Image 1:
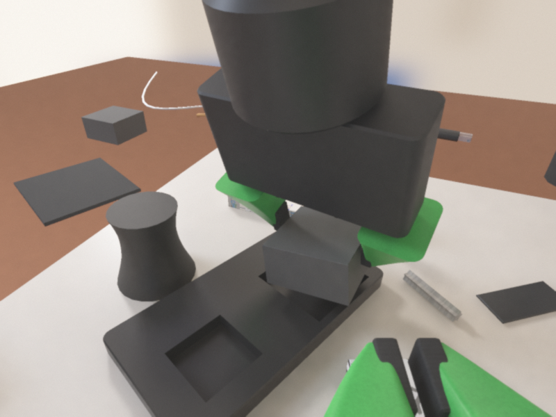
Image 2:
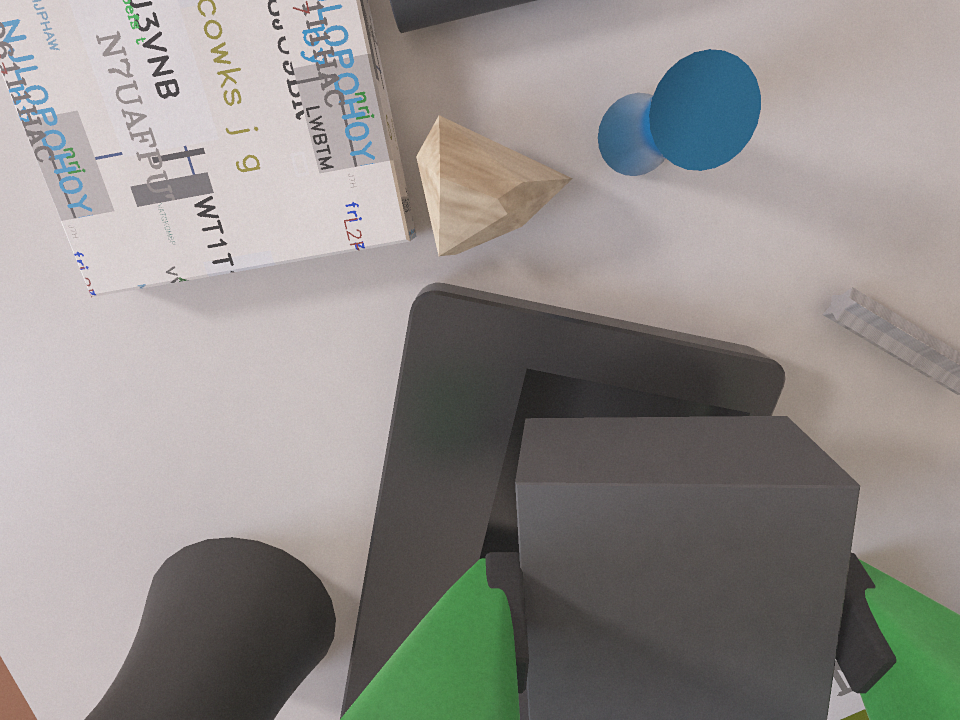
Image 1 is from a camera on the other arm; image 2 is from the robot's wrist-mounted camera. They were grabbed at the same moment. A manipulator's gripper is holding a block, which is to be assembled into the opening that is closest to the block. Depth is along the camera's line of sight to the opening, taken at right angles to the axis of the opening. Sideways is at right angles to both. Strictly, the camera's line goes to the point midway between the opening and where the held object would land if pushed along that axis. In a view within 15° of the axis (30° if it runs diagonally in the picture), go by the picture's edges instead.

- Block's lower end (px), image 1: [322, 268]
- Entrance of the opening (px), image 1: [313, 276]
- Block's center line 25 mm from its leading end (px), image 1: [321, 235]
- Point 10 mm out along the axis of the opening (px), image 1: [314, 265]
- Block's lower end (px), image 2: [648, 525]
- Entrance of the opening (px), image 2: [607, 490]
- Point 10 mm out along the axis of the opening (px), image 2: [617, 514]
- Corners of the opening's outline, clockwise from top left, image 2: [526, 368], [750, 412], [677, 596], [478, 561]
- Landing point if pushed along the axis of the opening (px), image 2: [634, 496]
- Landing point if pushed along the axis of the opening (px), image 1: [321, 281]

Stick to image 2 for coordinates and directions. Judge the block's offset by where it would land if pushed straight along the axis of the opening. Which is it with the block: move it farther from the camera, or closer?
Move it closer to the camera, 4.3 mm.

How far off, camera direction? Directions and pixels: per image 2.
4.3 mm too far from the camera.

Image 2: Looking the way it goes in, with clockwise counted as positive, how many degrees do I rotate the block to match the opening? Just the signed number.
+16

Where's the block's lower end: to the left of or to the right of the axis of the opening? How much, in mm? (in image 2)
Right, 5.2 mm

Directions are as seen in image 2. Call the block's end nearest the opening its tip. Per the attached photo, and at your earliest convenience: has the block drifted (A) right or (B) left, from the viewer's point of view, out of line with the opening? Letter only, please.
A

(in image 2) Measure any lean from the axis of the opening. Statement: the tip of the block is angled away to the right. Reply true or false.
true

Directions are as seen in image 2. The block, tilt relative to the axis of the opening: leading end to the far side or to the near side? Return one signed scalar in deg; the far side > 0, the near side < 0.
5

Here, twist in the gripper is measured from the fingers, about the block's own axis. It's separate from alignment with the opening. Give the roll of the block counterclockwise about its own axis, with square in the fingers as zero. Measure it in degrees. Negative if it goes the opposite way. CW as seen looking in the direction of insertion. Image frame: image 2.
4
